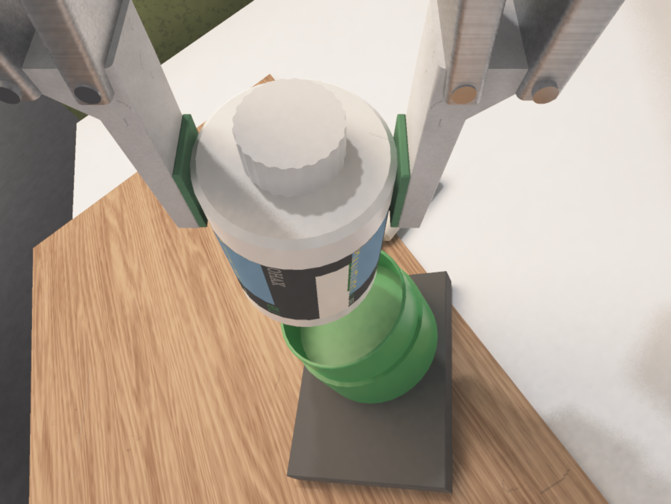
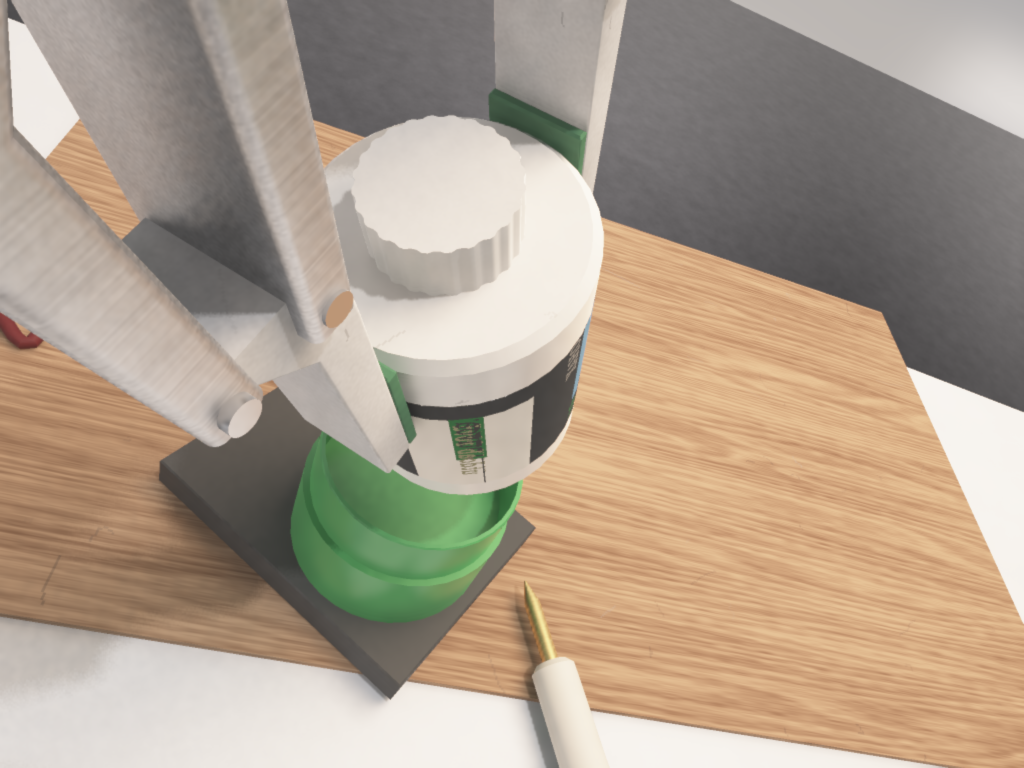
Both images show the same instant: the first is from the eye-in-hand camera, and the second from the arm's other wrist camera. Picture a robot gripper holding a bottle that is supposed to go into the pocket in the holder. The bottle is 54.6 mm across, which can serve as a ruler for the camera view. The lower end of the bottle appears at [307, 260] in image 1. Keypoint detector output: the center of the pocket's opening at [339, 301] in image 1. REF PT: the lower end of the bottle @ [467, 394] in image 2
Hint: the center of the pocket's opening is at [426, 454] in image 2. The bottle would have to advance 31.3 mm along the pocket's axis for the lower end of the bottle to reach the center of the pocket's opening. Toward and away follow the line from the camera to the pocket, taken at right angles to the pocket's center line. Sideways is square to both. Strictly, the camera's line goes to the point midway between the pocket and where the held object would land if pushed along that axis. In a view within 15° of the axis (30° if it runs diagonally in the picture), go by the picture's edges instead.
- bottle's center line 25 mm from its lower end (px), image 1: [303, 231]
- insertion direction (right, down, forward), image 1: [0.41, 0.51, 0.75]
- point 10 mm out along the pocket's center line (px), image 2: [435, 434]
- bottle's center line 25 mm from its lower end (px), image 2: [461, 349]
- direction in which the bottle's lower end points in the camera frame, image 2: [0.00, 0.42, 0.91]
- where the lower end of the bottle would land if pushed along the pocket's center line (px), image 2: [434, 460]
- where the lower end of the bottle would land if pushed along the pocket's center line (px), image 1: [339, 295]
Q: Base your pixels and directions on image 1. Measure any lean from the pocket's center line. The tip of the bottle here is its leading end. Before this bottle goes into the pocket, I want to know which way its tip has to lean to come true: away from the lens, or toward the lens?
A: Toward the lens
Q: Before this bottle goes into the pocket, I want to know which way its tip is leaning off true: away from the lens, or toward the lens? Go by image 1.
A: Away from the lens
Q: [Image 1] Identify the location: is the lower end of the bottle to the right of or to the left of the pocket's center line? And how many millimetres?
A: 1.8 mm right
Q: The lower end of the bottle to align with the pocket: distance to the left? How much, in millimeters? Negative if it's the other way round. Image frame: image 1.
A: 1.8
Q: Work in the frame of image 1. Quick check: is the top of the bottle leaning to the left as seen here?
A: No.
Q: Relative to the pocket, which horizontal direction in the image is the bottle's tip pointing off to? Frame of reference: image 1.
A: Left
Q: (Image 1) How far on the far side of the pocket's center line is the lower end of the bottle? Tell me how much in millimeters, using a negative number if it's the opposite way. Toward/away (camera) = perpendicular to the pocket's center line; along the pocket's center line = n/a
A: 2.3
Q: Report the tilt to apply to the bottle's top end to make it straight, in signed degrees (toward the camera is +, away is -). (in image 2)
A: -22.3°
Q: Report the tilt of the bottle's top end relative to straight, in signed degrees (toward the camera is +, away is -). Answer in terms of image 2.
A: +22.3°
